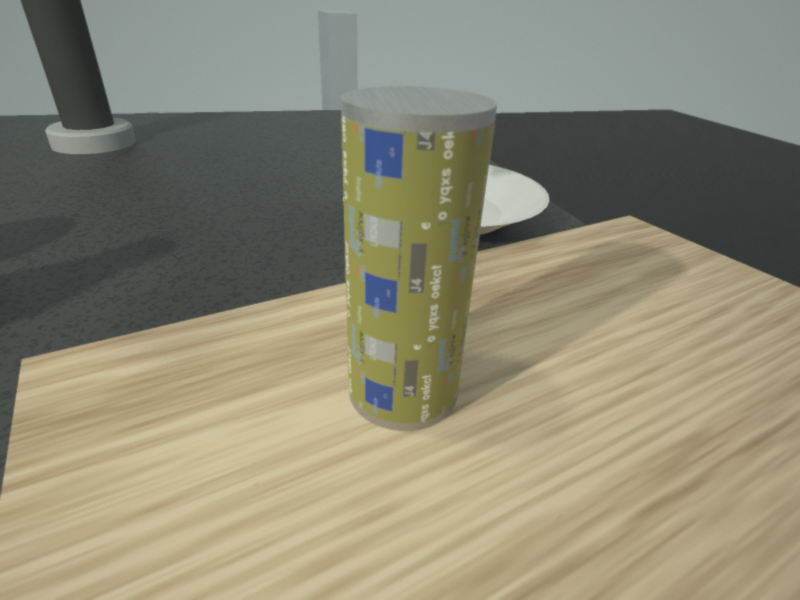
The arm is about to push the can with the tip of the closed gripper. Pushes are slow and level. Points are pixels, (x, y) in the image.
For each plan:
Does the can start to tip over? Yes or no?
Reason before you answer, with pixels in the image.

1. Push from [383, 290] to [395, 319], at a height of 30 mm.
Center of mass: [409, 270]
The push is 30 mm up, and the edge of the base is 26 mm past the center of mass.
Tipping takes table friction over about 0.9, and most tables have less.
Answer: No
